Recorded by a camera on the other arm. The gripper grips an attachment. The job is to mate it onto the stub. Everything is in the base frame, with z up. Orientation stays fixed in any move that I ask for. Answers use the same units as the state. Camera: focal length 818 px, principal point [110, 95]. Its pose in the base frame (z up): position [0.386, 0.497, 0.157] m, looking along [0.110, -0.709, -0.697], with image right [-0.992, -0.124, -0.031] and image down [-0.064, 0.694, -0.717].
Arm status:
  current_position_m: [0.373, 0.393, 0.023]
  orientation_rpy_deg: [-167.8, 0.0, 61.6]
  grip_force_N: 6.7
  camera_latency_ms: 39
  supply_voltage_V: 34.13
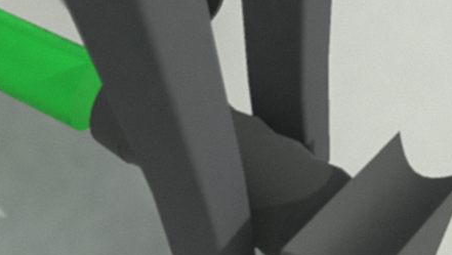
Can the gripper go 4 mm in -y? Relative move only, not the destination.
[0.000, -0.004, 0.000]
